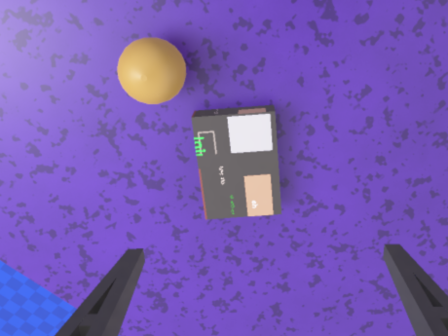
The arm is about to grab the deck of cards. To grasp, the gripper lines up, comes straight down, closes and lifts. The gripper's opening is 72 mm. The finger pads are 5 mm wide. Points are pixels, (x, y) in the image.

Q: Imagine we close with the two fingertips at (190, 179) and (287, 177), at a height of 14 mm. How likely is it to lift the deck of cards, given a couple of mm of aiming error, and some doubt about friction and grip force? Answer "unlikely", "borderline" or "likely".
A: borderline
